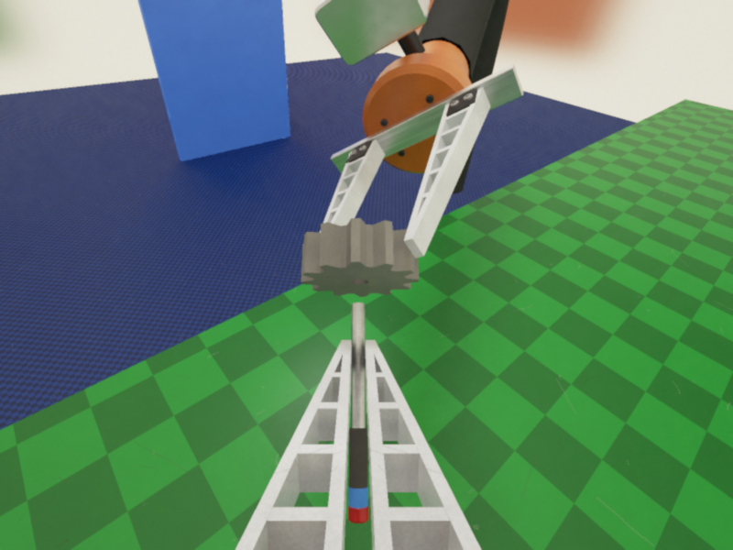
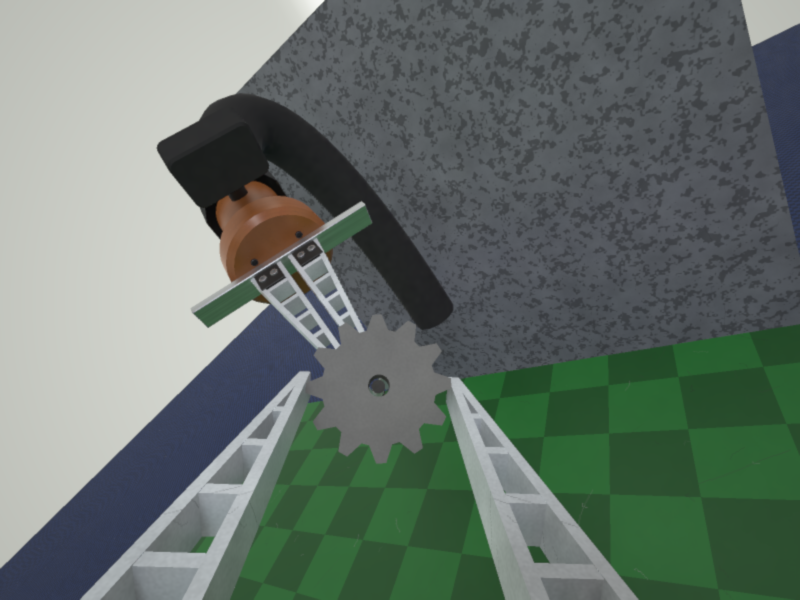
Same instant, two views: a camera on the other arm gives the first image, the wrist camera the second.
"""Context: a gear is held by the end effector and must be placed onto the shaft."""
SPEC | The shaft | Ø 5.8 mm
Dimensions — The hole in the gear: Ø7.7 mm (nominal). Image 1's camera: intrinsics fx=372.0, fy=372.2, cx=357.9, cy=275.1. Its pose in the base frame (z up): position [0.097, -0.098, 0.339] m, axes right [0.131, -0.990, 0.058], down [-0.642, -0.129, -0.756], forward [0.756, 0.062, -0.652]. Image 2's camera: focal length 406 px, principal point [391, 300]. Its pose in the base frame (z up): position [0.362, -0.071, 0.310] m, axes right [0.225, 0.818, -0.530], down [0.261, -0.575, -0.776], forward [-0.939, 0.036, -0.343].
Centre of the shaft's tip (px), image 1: [358, 304]
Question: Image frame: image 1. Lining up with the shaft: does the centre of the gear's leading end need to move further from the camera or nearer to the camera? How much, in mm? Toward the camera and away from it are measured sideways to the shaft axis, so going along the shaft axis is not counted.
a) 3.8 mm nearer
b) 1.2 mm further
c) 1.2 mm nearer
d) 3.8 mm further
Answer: c
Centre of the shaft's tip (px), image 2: [378, 386]
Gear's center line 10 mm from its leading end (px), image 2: [378, 386]
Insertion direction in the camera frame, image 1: [0.00, 0.95, -0.31]
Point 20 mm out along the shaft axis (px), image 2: [378, 383]
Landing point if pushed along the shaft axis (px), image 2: [378, 389]
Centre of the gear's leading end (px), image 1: [359, 281]
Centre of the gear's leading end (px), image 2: [378, 388]
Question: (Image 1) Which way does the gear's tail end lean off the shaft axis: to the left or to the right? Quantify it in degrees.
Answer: 0°
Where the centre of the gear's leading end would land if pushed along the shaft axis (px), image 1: [359, 304]
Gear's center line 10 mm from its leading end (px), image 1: [359, 260]
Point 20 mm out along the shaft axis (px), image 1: [358, 260]
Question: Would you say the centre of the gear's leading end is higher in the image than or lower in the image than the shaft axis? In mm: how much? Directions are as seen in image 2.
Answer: Lower, 1.3 mm
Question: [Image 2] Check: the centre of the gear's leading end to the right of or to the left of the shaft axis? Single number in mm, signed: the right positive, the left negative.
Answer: +0.2
